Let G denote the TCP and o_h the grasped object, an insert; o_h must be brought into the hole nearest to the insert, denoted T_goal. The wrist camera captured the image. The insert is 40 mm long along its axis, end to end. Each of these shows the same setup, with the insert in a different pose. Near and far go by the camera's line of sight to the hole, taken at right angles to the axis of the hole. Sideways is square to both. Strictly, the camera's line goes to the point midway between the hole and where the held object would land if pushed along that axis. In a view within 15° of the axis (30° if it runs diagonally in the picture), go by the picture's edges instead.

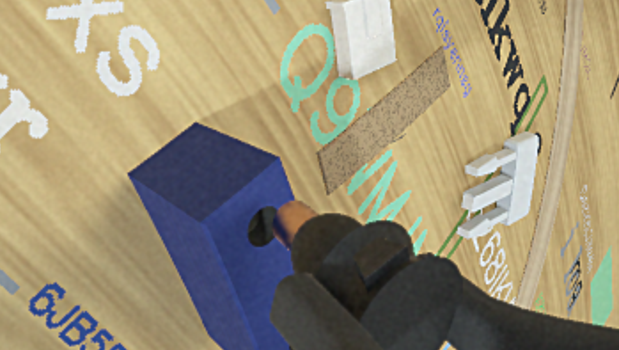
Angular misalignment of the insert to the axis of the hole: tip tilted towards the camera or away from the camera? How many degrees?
7° away

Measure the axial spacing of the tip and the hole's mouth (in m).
0.0091

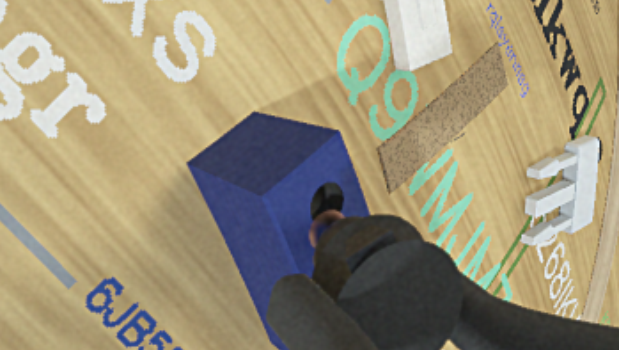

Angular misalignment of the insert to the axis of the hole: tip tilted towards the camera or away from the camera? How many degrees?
19° away

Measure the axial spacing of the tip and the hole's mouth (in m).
0.0019

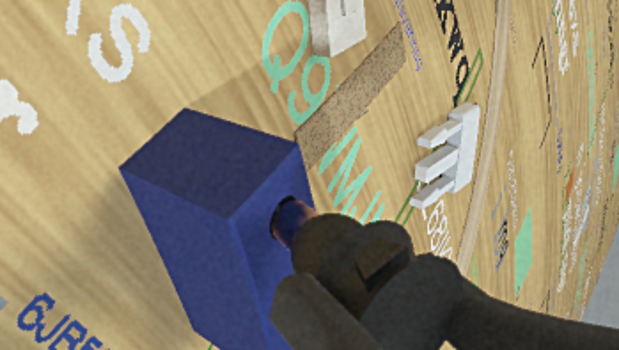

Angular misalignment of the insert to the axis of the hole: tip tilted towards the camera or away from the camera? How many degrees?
18° away

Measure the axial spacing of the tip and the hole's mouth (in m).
0.0016

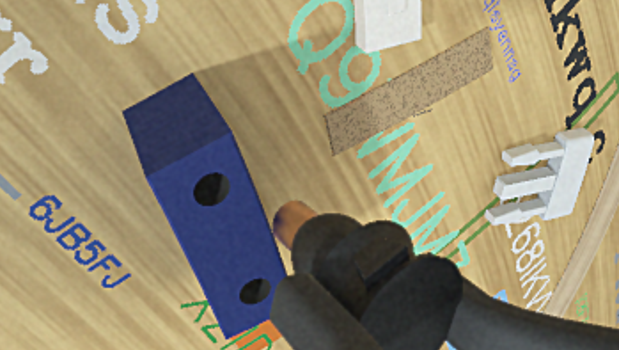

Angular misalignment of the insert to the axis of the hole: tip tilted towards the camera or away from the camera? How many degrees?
5° away

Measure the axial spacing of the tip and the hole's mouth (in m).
0.0251

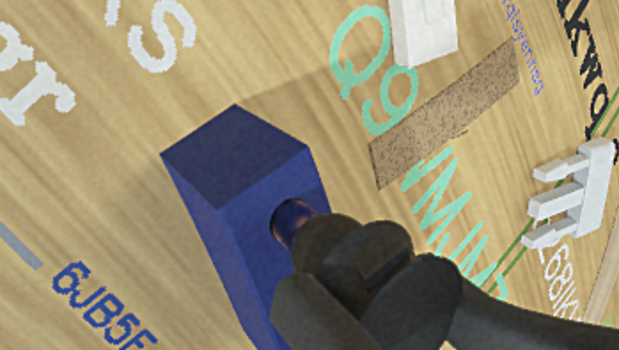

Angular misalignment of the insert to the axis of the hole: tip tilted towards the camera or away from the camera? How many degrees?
0°

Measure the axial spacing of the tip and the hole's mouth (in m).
0.0004

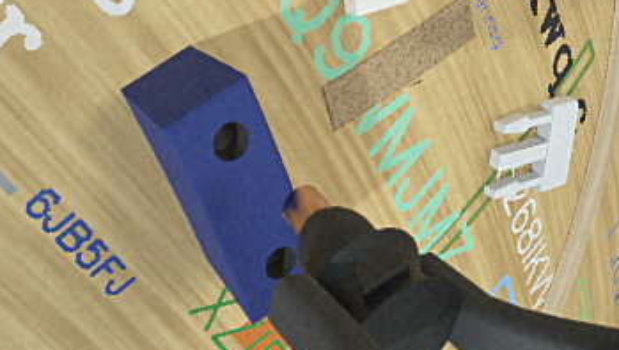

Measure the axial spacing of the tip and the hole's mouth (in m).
0.0220

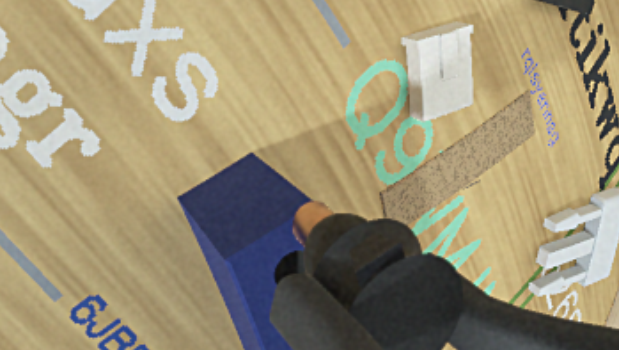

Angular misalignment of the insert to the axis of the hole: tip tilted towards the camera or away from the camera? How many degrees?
5° away

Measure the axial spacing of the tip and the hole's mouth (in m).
0.0027

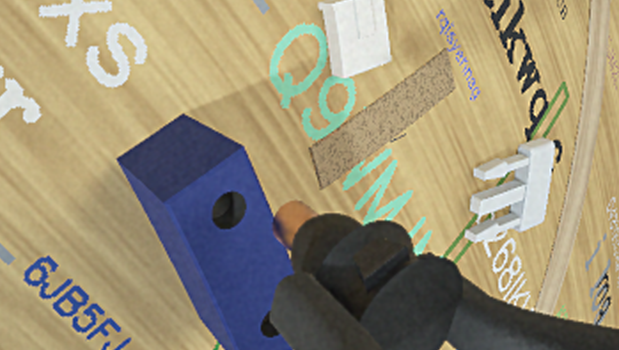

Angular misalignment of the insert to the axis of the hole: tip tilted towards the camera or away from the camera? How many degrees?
1° away

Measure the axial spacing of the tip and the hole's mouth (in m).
0.0214
